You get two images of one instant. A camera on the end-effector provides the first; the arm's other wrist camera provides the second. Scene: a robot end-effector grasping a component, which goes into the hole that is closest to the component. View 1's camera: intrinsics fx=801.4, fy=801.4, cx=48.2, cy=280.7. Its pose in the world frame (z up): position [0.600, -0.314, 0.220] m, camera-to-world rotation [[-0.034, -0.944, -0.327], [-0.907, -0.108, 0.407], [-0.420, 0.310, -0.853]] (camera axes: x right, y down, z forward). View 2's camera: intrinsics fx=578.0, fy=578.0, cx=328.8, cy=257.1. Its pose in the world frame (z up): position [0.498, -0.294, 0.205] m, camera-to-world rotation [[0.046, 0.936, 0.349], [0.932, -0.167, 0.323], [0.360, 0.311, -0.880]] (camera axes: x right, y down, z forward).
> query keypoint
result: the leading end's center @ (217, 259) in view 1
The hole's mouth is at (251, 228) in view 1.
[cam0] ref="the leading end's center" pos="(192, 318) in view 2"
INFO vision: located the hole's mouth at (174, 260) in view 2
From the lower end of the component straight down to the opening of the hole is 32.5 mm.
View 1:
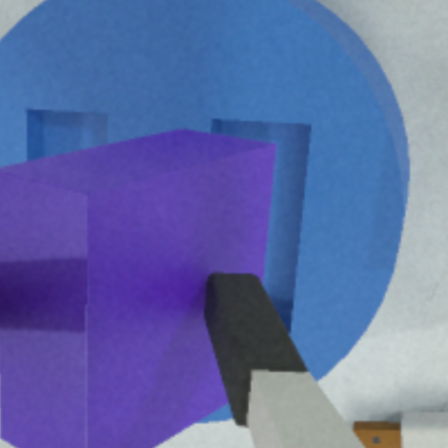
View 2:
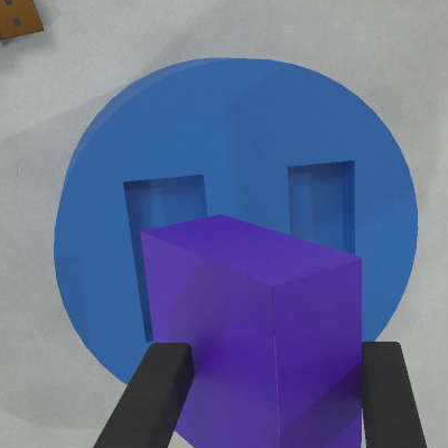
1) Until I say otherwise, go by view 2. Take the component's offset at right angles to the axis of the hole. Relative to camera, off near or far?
Far
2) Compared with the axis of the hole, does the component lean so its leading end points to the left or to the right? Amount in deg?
21° left
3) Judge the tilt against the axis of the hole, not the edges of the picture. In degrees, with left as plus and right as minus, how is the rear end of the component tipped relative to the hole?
-21°
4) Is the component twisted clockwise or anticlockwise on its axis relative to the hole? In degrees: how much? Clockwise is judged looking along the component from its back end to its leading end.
1° clockwise
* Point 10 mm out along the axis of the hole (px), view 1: (242, 241)
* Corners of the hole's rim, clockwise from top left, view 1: (211, 118), (311, 124), (290, 333), (199, 319)
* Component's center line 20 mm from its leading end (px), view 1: (146, 288)
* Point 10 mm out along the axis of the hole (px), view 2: (178, 273)
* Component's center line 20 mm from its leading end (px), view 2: (242, 347)
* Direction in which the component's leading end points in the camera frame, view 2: [-0.68, -0.22, 0.70]
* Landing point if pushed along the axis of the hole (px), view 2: (174, 270)
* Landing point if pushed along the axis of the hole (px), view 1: (254, 216)
